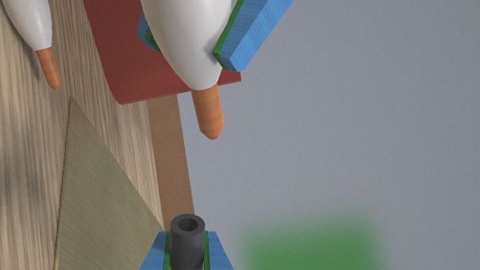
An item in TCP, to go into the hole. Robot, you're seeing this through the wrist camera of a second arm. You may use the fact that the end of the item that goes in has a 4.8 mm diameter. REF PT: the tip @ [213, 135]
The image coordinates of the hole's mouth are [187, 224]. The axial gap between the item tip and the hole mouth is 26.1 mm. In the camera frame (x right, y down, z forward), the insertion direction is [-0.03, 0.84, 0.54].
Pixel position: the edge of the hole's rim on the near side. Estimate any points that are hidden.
[187, 231]
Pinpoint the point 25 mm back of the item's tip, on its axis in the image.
[189, 16]
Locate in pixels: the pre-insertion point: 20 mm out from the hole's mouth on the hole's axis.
[189, 151]
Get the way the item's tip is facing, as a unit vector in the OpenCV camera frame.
[0.18, 0.64, 0.75]
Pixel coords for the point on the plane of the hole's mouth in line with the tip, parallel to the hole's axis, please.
[207, 236]
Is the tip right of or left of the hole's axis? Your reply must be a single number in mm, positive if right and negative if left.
5
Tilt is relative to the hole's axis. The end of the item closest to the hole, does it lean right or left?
It leans right.
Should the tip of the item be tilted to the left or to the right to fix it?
The tip should be tilted to the left.
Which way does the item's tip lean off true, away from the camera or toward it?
Away
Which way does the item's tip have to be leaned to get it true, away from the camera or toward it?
Toward
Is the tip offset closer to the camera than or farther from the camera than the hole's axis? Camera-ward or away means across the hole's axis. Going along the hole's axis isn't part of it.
closer
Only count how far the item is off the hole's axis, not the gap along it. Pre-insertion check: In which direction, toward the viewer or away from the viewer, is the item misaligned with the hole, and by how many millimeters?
Toward the viewer, 4 mm
